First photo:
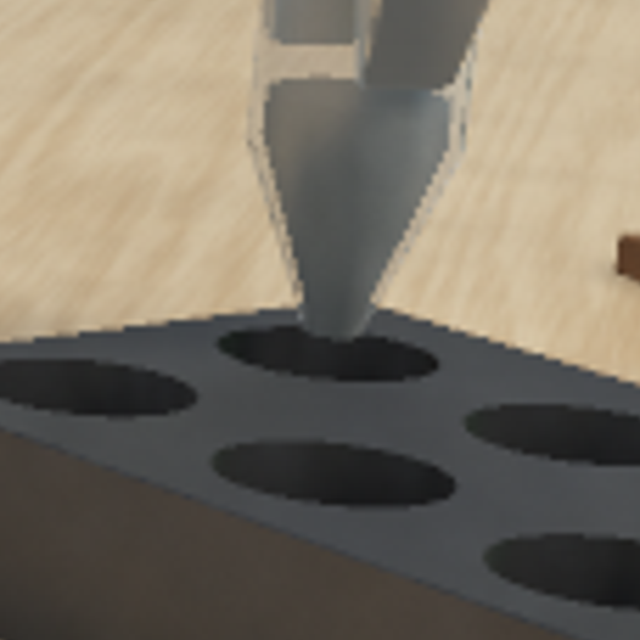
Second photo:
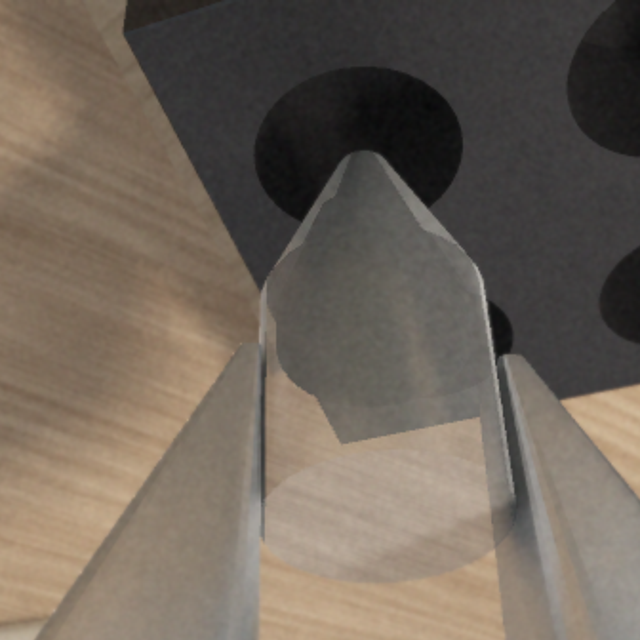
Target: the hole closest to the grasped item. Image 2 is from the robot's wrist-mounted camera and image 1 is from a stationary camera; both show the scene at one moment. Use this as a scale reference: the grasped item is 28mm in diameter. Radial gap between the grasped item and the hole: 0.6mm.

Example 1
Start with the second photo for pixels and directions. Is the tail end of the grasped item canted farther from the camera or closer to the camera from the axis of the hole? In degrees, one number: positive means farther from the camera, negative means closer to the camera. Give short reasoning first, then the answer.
Tip at (362, 170)
50 mm back along its center line: (382, 472)
If it were straight, that would be at (383, 472)
The difference has a component of 0.2 px closer to the camera
At about 4.91 px/mm, that's 0.2 / 4.91 = 0.0 mm
Its tail end leans asin(0.0 / 50) = 0° that way
Final answer: 0
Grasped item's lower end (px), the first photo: (332, 332)
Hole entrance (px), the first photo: (328, 353)
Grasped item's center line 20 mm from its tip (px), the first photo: (349, 184)
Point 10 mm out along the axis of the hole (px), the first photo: (336, 280)
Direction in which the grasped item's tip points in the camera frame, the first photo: [-0.05, 0.96, 0.28]
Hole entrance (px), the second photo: (358, 156)
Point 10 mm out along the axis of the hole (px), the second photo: (361, 206)
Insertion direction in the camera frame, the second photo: [-0.01, -0.83, 0.56]
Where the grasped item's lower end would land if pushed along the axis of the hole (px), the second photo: (361, 156)
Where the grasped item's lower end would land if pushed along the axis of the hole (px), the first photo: (329, 354)
